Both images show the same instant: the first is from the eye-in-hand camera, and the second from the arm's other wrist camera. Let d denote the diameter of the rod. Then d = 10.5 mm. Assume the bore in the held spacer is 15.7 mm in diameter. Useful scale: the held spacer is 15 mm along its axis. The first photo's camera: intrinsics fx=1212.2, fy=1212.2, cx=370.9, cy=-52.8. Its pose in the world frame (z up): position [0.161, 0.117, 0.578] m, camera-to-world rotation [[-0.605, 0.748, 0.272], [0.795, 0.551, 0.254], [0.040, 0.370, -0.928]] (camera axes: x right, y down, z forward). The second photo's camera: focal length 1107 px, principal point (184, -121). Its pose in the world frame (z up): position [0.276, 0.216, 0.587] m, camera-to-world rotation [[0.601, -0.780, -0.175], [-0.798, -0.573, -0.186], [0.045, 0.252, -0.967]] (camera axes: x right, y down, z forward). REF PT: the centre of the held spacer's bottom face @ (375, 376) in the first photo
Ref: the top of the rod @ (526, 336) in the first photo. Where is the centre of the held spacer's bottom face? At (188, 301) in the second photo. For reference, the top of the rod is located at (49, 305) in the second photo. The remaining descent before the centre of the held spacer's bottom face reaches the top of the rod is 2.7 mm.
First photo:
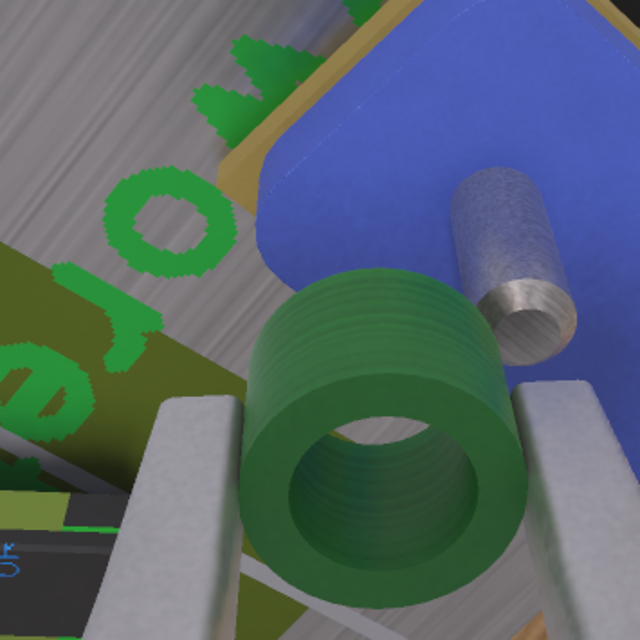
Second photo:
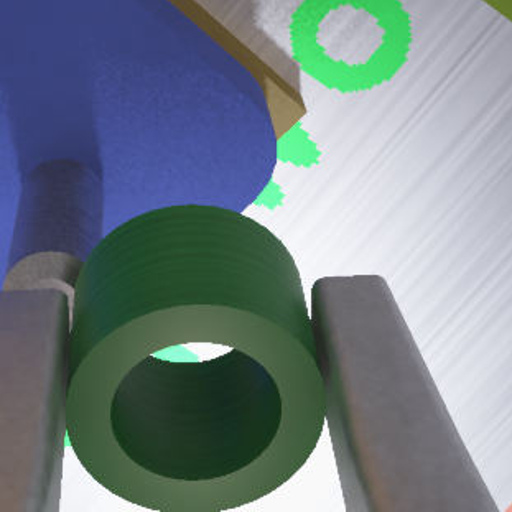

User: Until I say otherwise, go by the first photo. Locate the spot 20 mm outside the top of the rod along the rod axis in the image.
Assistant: (566, 502)
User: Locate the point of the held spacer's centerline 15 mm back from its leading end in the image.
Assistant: (383, 494)
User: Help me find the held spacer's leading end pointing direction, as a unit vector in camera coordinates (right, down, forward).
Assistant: [-0.04, -0.31, 0.95]
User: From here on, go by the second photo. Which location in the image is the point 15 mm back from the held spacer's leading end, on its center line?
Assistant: (196, 412)
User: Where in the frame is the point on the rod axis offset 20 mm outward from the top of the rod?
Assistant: (33, 446)
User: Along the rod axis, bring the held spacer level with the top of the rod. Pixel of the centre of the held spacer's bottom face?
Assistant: (187, 285)
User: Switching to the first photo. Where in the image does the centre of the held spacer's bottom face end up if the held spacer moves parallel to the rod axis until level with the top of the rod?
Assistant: (374, 356)
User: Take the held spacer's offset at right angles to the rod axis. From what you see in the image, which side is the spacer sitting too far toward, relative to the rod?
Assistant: The left
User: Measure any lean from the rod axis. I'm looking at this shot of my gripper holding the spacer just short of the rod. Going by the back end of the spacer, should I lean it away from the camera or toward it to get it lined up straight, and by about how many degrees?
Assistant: Away from the camera, 4°
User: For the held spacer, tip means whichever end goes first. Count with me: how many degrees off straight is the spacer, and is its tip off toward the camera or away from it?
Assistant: 4 degrees, away from the camera.
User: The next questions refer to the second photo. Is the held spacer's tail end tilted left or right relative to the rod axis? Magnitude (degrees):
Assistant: 0 degrees
